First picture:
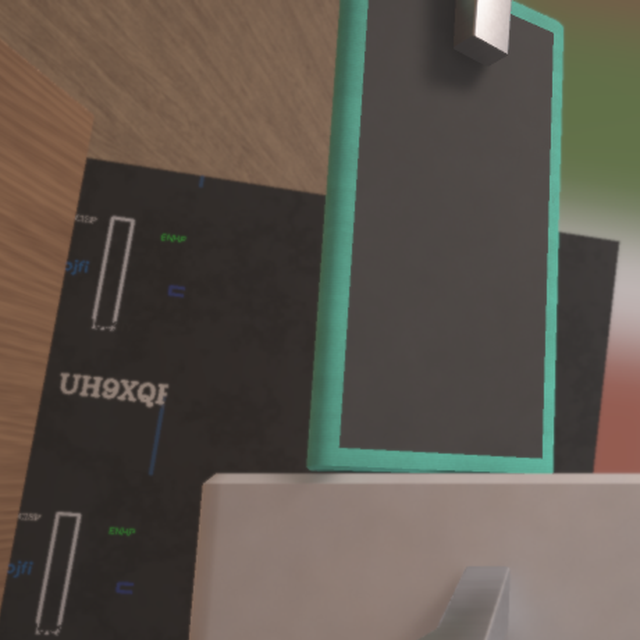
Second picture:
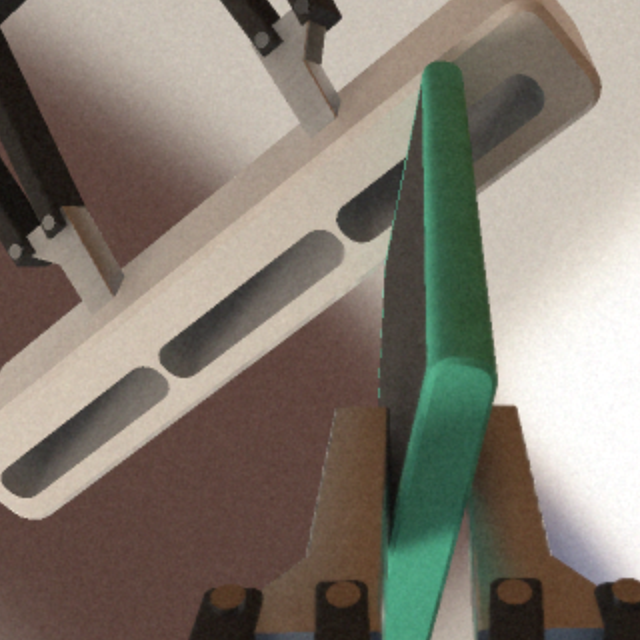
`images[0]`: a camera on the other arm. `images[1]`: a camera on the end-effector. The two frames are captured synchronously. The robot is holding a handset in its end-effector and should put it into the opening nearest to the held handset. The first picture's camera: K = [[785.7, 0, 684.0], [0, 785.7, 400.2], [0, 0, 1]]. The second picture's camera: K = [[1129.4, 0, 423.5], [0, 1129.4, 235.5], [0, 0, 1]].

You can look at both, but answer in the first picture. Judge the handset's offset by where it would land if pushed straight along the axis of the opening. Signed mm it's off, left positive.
-5.0 mm

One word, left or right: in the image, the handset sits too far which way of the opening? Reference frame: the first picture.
right

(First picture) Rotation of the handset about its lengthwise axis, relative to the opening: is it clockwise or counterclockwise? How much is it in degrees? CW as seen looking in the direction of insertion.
counterclockwise, 39°

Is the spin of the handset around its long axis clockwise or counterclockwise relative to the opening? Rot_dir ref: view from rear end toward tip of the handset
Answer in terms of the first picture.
counterclockwise

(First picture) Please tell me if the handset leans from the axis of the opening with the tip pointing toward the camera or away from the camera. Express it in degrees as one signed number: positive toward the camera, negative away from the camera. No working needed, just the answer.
0

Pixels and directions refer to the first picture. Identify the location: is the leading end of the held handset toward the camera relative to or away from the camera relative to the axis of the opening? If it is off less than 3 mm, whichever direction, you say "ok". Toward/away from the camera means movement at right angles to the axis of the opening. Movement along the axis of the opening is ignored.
ok

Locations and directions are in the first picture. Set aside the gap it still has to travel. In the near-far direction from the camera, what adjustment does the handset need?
Move it farther from the camera.

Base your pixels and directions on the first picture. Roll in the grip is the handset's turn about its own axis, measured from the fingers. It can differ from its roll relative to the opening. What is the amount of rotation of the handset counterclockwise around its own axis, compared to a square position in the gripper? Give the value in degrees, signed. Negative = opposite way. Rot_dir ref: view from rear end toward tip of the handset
-12
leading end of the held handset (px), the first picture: (440, 474)
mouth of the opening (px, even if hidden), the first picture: (419, 477)
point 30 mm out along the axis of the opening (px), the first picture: (425, 361)
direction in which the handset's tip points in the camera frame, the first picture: [0.00, 0.99, -0.15]
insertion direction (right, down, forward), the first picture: [0.00, 0.99, -0.15]
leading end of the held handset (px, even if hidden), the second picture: (422, 174)
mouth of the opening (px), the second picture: (438, 161)
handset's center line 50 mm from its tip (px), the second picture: (423, 265)
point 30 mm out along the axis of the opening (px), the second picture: (440, 211)
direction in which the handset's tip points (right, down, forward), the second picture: [-0.01, -0.45, 0.89]
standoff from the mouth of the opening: 0.7 mm
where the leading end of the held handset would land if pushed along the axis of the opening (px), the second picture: (422, 173)
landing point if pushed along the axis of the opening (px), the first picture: (440, 477)
